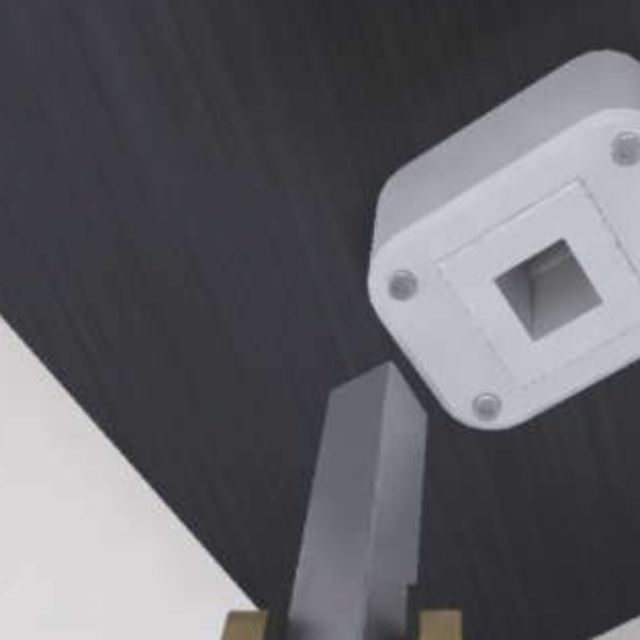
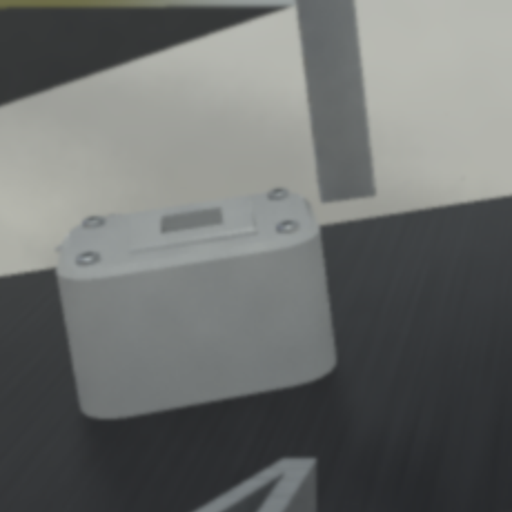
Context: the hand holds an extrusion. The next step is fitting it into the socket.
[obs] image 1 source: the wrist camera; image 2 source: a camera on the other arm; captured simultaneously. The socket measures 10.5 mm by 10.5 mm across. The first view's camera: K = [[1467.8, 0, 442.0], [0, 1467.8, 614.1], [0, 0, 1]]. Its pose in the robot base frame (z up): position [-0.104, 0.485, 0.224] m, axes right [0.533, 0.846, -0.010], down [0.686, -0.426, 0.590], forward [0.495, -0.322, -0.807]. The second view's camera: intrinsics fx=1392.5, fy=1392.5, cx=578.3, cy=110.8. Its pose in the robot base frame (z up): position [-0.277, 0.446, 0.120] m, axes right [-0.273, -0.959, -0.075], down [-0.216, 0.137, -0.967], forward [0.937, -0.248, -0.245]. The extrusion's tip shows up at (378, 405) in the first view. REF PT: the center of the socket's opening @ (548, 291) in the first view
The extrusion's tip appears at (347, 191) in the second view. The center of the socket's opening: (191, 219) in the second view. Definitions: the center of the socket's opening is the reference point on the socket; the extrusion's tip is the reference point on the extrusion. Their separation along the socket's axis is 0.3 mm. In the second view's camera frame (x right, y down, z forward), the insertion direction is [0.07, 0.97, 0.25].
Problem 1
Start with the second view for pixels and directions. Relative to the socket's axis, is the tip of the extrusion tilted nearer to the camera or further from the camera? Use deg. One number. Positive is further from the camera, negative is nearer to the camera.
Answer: 1
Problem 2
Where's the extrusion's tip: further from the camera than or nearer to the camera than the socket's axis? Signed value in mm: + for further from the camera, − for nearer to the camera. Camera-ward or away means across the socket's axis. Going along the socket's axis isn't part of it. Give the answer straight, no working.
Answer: 2.9
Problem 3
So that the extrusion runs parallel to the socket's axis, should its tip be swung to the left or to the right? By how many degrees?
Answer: 0°
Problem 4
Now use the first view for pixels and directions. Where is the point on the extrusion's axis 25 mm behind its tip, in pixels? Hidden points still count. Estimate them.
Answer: (367, 500)
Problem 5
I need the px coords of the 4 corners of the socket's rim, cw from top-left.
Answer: (492, 279), (563, 237), (603, 302), (534, 342)
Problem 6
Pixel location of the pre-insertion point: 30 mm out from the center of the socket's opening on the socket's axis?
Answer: (561, 401)
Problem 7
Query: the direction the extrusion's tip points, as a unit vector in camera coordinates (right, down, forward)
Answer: [0.02, -0.58, 0.82]
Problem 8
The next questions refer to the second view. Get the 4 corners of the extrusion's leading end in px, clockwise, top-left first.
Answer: (318, 187), (372, 180), (376, 196), (320, 203)
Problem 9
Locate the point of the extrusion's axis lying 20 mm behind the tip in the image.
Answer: (334, 85)
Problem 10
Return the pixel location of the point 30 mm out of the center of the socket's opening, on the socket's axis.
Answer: (166, 53)
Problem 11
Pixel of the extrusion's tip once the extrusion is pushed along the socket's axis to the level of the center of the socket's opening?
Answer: (347, 192)
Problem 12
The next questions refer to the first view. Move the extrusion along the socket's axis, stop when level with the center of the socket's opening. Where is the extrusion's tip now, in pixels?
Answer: (378, 404)
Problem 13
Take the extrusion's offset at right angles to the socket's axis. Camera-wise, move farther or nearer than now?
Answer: Nearer
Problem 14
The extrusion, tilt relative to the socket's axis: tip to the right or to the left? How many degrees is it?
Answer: 1° right
